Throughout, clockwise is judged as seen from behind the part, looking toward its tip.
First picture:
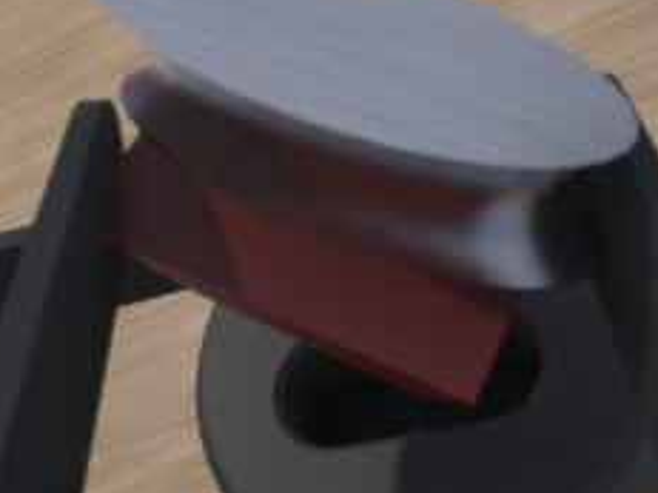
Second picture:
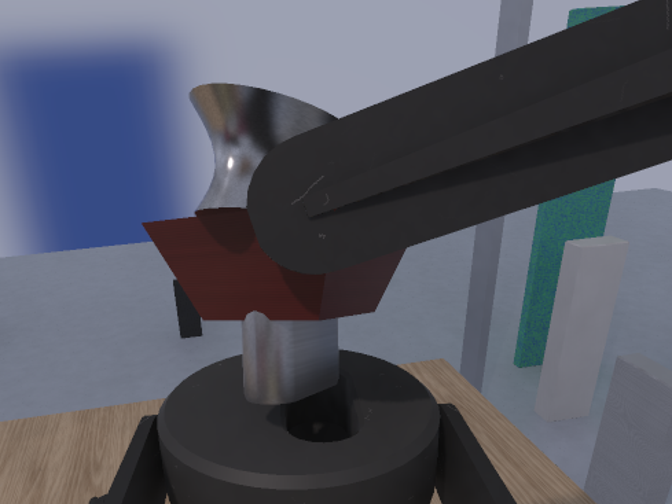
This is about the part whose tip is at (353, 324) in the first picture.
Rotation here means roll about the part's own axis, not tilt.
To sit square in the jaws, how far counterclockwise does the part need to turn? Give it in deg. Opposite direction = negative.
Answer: +29

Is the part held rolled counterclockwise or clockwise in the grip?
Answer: Clockwise
